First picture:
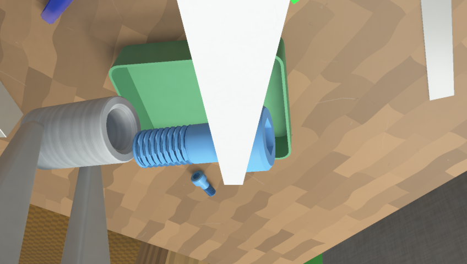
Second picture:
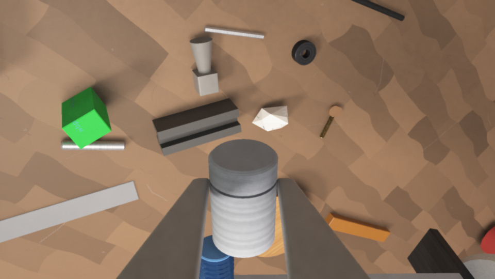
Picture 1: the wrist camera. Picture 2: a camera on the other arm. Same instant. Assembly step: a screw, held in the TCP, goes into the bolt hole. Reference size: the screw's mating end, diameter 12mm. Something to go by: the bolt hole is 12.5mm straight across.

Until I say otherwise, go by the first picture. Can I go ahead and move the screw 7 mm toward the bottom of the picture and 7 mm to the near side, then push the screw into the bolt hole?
Not yet. That move goes the wrong way. Shift the screw 7 mm toward the top of the picture and 7 mm to the near side. Then slide it straight in.
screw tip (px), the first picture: (142, 149)
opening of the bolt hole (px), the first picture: (123, 128)
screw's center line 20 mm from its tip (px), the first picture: (201, 143)
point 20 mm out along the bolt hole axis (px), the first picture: (184, 121)
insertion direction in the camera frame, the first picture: [-0.94, 0.11, 0.31]
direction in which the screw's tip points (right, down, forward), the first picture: [-0.95, 0.10, 0.30]
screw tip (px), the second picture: (215, 246)
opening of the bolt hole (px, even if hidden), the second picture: (243, 235)
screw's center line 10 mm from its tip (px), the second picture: (215, 269)
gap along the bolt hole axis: 1 mm
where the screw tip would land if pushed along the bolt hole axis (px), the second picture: (215, 243)
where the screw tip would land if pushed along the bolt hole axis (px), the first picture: (138, 149)
